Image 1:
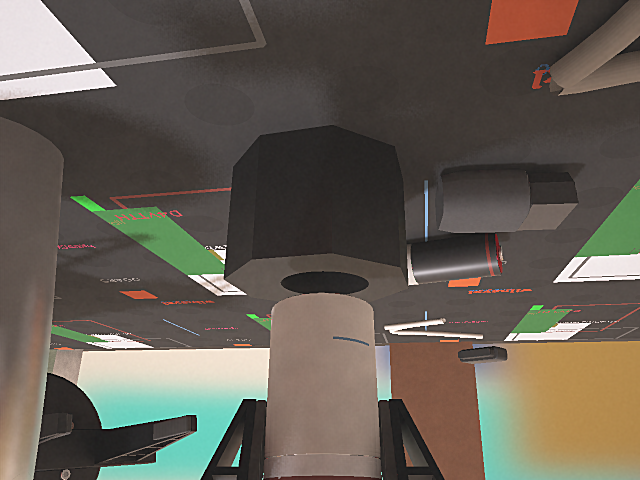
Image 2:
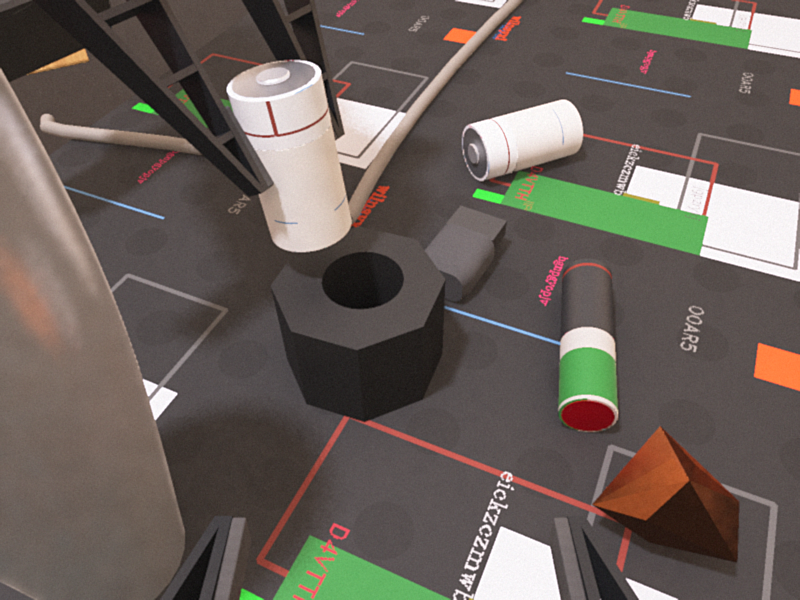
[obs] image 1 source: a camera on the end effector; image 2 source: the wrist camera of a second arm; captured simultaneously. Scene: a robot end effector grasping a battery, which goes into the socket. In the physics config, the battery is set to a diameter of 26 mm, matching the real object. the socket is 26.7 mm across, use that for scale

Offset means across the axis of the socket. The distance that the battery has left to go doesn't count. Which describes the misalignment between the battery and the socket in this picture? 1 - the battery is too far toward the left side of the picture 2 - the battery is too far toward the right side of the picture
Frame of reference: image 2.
1
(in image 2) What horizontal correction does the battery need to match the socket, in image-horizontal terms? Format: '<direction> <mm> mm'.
right 14.4 mm
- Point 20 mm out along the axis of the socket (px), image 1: (324, 351)
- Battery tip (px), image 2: (311, 228)
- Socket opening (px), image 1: (324, 284)
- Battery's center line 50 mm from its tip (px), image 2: (273, 78)
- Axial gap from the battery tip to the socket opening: 12.7 mm
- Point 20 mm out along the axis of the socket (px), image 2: (358, 232)
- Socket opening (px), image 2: (362, 279)
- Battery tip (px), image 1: (322, 311)
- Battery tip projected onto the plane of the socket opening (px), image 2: (316, 257)
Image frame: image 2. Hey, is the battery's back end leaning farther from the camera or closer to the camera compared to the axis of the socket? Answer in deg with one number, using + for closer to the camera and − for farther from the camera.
-6
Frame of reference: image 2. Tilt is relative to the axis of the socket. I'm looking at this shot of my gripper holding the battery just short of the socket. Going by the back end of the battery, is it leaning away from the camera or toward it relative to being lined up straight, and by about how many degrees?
Away from the camera, 6°
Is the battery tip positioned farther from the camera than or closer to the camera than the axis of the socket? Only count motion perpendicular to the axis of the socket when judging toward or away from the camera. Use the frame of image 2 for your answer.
Farther
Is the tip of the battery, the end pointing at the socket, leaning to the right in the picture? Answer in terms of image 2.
Yes
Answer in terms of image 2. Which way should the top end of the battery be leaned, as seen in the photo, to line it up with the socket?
Right
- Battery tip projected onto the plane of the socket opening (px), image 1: (323, 264)
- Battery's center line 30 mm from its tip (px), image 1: (322, 435)
